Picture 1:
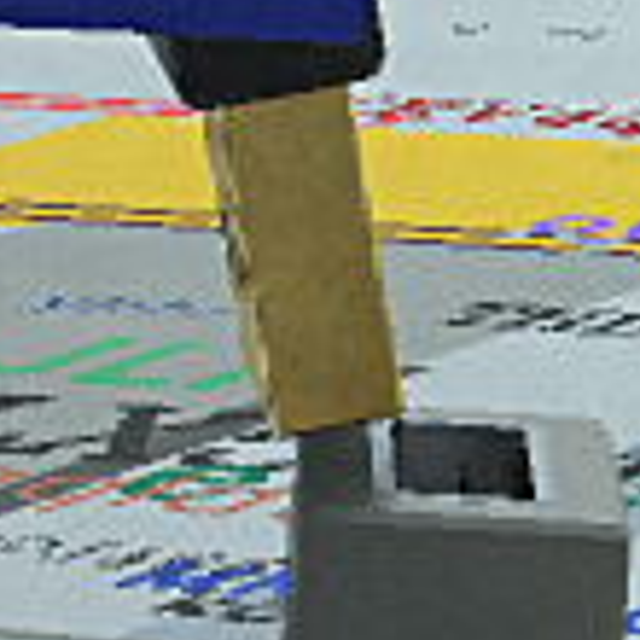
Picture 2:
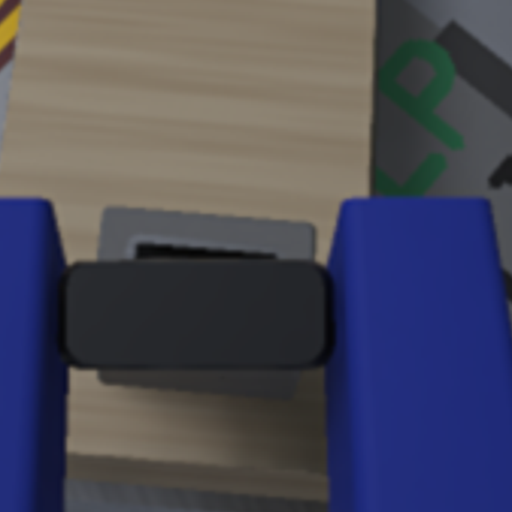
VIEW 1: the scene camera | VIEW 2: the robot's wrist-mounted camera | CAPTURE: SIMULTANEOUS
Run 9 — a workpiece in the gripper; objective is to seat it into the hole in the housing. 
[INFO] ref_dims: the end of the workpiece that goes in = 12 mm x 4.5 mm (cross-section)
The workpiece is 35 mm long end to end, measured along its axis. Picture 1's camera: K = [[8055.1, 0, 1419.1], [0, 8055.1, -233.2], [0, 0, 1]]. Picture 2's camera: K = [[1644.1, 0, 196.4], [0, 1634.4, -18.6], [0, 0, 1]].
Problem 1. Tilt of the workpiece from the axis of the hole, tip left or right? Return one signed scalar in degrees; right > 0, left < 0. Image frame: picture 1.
+14.2
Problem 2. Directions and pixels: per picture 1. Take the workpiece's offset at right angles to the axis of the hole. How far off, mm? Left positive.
4.8 mm
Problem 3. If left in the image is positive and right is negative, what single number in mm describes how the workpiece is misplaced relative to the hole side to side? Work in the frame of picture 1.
+4.8 mm
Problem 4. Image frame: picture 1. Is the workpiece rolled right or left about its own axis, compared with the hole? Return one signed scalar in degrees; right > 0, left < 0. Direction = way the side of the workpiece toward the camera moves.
+4.8
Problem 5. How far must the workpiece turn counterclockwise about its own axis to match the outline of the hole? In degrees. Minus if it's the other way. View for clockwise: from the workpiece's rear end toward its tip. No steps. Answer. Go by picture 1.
-4.8
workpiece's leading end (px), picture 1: (326, 399)
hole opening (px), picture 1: (461, 460)
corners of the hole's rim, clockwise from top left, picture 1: (389, 420), (524, 429), (536, 501), (395, 493)
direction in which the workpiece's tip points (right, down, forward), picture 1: [0.15, 0.98, 0.14]
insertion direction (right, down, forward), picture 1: [-0.09, 0.99, 0.11]
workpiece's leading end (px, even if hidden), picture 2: (198, 323)
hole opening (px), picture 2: (204, 274)
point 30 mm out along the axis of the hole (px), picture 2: (215, 146)
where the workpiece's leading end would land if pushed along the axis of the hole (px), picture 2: (198, 329)
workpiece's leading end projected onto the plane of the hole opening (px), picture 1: (322, 451)
